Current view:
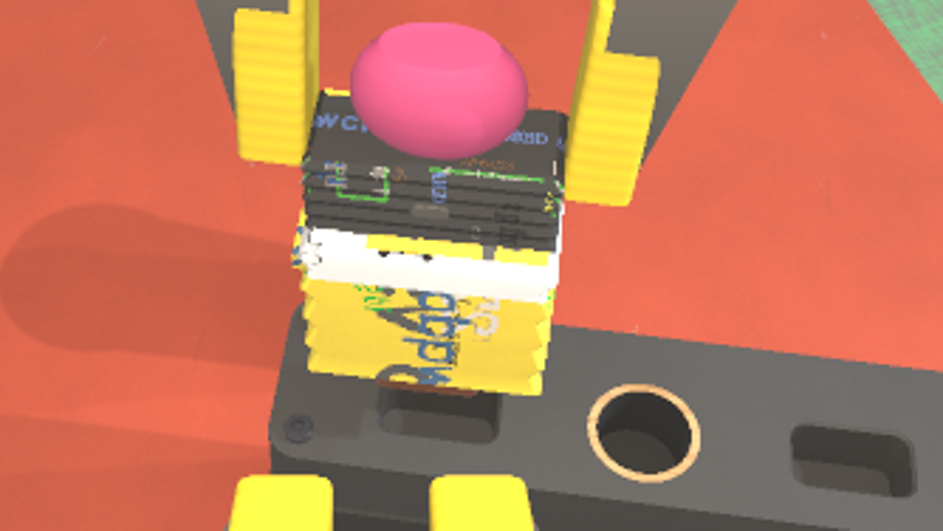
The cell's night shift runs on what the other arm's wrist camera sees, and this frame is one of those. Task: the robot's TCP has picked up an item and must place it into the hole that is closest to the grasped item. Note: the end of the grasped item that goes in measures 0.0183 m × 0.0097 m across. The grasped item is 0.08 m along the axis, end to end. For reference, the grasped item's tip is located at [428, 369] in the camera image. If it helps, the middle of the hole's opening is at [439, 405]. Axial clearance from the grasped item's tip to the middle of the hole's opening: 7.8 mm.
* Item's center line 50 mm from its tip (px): [435, 189]

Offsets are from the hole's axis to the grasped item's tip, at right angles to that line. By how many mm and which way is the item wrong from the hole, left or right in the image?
2.4 mm left

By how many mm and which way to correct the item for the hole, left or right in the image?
2.4 mm right

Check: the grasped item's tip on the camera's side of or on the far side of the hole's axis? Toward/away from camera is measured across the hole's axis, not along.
Far side

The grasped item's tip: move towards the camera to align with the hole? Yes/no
Yes

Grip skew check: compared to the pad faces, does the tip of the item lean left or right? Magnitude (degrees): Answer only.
Right, 2°
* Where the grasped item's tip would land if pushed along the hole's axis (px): [427, 392]
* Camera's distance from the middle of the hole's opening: 26.7 cm
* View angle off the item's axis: 33°
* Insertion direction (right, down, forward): [-0.02, 0.62, 0.79]

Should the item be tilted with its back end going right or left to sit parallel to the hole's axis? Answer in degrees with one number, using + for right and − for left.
1

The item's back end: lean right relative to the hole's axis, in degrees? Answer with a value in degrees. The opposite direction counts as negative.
-1

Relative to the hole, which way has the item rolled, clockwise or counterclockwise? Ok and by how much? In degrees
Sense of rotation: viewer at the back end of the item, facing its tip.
0°

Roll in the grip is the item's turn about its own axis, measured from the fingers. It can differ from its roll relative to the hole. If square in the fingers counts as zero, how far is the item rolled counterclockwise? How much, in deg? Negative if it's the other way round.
0
